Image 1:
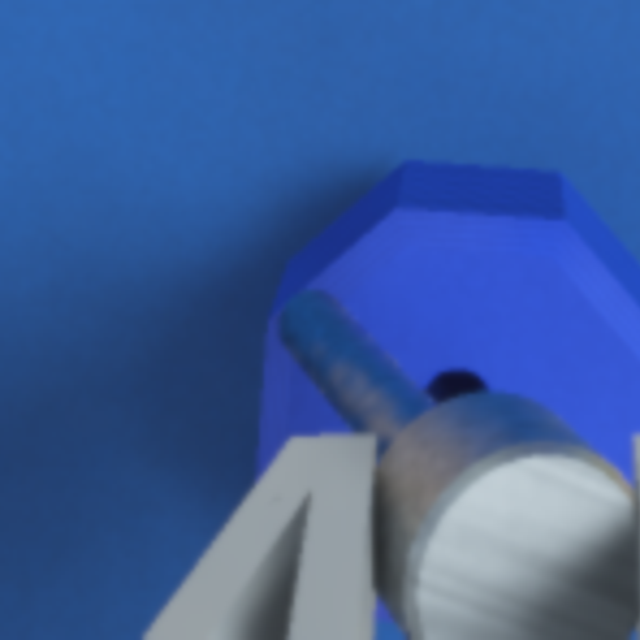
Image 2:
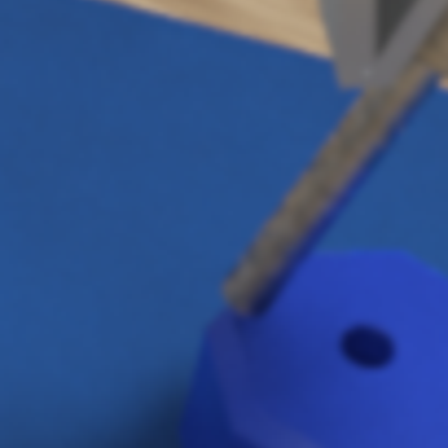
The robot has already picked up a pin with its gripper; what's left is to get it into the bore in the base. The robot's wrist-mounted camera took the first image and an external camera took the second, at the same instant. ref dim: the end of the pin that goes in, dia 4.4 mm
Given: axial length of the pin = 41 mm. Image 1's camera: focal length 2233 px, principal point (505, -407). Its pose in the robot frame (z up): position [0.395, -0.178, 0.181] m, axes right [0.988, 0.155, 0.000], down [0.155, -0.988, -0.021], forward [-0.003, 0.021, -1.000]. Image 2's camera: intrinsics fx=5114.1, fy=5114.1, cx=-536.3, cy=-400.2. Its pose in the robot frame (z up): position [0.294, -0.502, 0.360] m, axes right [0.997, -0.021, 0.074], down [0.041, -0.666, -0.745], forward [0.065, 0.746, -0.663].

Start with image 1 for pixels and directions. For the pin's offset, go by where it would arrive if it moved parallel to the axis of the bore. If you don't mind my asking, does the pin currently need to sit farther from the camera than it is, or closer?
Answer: farther
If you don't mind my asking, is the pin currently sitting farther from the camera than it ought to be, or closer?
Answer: closer
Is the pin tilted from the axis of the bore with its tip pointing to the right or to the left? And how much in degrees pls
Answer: Left, 19 degrees
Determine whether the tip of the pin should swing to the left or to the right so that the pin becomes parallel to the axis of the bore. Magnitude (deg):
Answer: Right, 19 degrees
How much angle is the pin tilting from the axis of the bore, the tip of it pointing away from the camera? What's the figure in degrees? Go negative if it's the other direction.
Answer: 3
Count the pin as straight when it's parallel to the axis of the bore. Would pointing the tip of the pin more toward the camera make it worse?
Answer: No
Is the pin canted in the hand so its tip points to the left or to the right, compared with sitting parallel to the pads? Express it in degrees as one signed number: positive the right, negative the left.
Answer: -19
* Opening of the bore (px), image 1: (456, 407)
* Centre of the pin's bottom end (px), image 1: (311, 324)
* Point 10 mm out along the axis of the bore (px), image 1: (453, 464)
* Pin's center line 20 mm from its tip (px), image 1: (402, 428)
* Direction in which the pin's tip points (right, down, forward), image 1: [-0.33, 0.02, 0.94]
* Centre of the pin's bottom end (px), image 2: (244, 297)
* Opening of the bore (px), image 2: (367, 345)
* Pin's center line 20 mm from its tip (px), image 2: (363, 138)
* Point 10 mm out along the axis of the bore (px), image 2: (390, 266)
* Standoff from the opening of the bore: 1 mm
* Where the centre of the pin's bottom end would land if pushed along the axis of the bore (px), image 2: (242, 304)
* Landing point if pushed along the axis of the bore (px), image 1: (312, 319)
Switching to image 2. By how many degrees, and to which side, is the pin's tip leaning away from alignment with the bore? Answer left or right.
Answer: 17 degrees, left
